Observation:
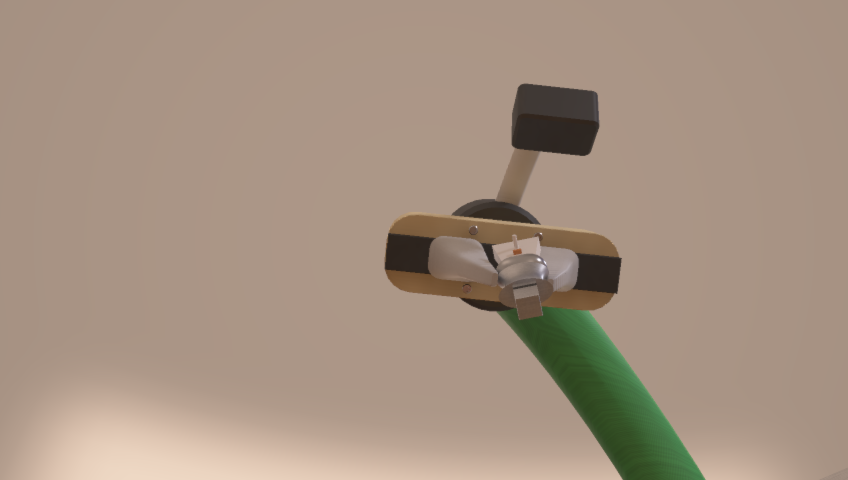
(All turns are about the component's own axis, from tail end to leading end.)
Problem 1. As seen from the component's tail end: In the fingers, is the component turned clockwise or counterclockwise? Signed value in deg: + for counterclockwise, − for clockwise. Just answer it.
-19
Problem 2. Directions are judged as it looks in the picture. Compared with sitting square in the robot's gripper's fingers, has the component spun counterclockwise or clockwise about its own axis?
counterclockwise
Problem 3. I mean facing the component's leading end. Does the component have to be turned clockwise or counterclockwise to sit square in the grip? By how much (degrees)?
clockwise, 19 degrees
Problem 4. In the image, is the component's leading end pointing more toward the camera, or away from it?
toward
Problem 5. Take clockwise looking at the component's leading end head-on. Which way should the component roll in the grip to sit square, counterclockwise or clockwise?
clockwise
